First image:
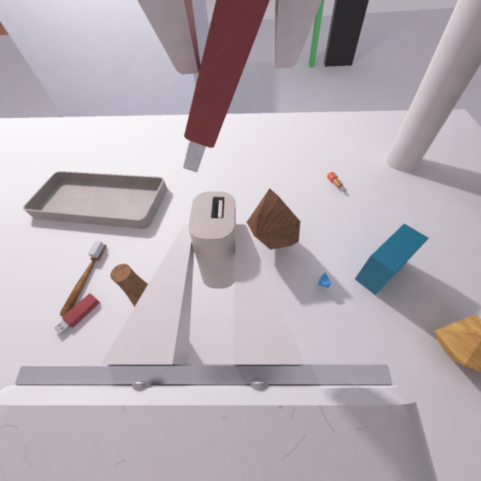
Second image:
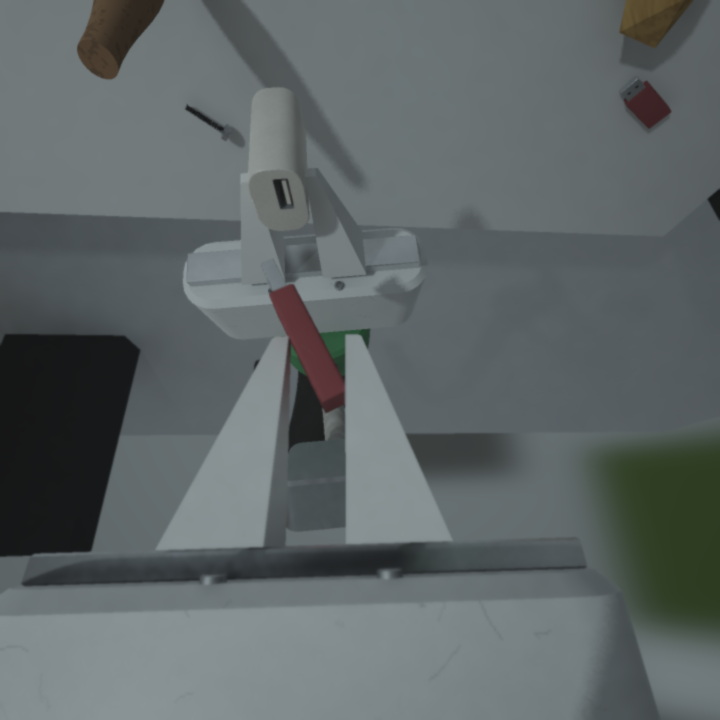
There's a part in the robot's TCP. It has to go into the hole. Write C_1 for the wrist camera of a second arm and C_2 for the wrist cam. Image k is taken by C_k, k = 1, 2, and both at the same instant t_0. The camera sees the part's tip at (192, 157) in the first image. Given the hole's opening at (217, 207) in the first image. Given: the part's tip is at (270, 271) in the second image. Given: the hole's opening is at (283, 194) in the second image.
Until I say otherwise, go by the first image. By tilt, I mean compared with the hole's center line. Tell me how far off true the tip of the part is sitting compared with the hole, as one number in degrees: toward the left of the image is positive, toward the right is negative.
21°

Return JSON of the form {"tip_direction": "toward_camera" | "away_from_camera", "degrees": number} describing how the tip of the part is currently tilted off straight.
{"tip_direction": "away_from_camera", "degrees": 10}

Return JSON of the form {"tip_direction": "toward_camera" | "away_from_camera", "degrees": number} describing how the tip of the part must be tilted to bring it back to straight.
{"tip_direction": "toward_camera", "degrees": 10}

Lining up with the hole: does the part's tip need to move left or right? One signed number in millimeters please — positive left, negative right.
-7

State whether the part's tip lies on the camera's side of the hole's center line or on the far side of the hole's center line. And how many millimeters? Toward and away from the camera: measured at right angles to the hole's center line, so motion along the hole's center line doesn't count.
4 mm to the camera's side
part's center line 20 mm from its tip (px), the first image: (210, 99)
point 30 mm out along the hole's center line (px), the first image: (211, 142)
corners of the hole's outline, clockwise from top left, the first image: (212, 196), (224, 196), (223, 218), (210, 218)
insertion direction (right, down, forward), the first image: [0.00, 0.59, 0.81]
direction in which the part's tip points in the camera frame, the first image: [-0.38, 0.47, 0.80]
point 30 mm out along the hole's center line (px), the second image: (284, 264)
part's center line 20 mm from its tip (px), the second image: (295, 320)
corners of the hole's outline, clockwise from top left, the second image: (272, 179), (287, 178), (294, 208), (280, 209)
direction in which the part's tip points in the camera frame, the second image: [-0.46, -0.84, 0.28]
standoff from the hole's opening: 28 mm
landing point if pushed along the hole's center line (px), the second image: (271, 208)
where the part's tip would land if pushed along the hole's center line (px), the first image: (203, 216)

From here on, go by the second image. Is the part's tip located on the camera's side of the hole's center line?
no

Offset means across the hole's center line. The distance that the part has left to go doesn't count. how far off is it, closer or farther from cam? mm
farther, 7 mm

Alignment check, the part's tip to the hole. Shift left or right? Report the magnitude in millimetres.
4 mm right

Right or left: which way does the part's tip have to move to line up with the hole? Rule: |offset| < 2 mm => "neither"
right

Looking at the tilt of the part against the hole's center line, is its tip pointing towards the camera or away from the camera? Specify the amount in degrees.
1° towards

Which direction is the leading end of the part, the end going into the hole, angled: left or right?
left
